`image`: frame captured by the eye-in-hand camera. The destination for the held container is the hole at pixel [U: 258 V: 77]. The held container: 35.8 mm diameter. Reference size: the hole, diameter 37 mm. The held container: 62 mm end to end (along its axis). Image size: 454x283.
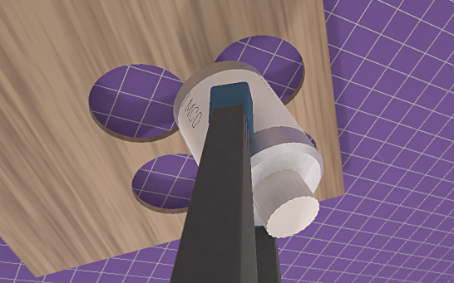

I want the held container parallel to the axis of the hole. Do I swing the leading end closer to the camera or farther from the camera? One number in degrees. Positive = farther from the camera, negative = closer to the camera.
4

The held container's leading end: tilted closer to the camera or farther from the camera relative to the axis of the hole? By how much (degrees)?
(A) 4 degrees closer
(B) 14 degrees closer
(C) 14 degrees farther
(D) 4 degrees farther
A

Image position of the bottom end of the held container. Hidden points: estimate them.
(219, 99)

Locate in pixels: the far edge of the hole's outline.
(266, 113)

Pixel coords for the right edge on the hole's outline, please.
(304, 67)

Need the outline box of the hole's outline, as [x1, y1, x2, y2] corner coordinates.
[210, 35, 305, 115]

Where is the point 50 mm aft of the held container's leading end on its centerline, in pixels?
(276, 191)

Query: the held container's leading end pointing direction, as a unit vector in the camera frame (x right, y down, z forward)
[-0.48, -0.64, 0.60]

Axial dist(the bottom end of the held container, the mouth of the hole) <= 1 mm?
No

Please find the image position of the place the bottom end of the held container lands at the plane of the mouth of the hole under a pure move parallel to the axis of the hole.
(216, 84)

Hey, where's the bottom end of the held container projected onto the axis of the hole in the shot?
(262, 91)
